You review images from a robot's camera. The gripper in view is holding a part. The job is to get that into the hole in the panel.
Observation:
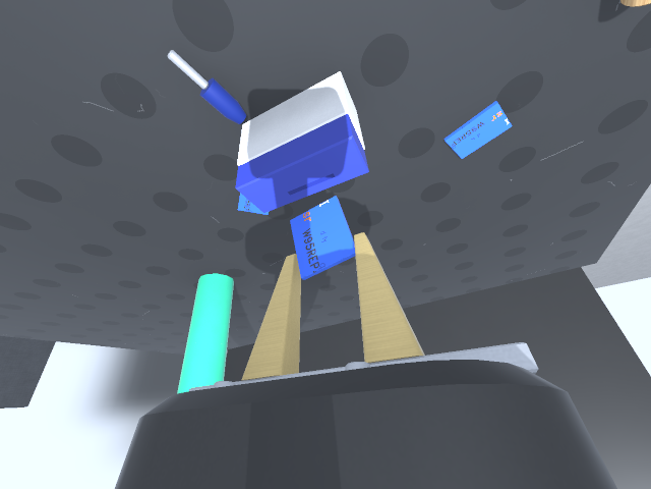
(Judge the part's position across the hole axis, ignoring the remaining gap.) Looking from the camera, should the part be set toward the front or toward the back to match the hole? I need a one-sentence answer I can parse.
It should be set toward the front.
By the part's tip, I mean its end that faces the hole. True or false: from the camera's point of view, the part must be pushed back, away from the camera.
False
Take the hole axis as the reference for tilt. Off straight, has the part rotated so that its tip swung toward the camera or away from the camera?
Away from the camera
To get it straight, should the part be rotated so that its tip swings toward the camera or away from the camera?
Toward the camera
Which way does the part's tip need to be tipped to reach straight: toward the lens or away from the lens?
Toward the lens, by 7.7°.
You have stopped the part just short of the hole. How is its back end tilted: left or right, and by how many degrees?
Right, 8.3°
